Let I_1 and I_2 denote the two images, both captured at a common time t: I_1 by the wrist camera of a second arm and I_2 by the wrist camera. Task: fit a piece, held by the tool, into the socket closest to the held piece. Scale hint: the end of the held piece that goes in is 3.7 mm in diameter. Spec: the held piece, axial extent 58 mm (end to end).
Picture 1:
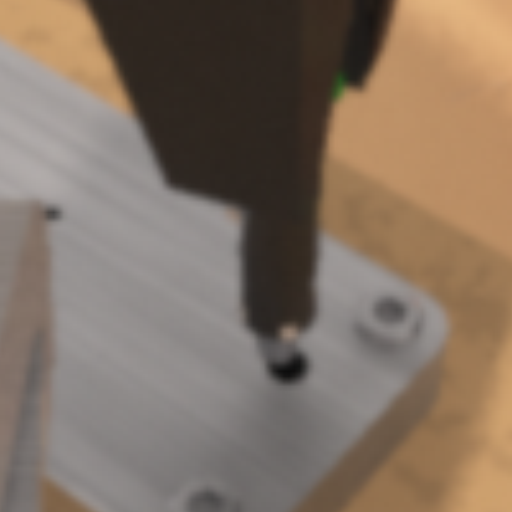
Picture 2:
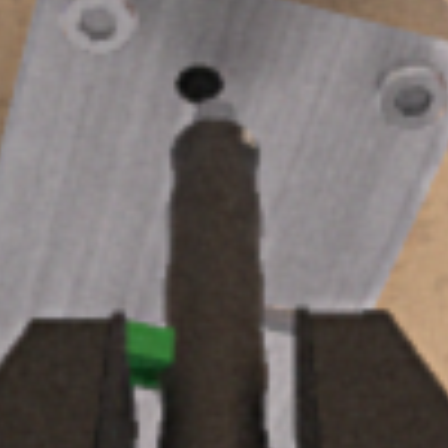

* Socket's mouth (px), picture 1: [287, 365]
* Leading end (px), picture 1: [276, 348]
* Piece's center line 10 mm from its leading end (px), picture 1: [278, 278]
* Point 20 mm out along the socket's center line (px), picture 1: [293, 224]
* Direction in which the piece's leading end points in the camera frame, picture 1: [-0.01, 0.75, 0.66]
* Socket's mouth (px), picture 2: [199, 84]
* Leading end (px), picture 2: [215, 116]
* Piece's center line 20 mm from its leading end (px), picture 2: [214, 269]
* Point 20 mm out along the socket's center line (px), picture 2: [195, 227]
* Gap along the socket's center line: 4.0 mm
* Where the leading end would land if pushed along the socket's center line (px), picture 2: [215, 91]
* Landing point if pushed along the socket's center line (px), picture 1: [275, 374]
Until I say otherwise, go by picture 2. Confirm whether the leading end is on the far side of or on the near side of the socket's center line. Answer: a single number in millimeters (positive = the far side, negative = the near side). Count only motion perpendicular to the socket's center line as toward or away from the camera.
0.6
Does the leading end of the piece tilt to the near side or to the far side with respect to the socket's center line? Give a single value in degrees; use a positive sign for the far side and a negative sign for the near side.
0
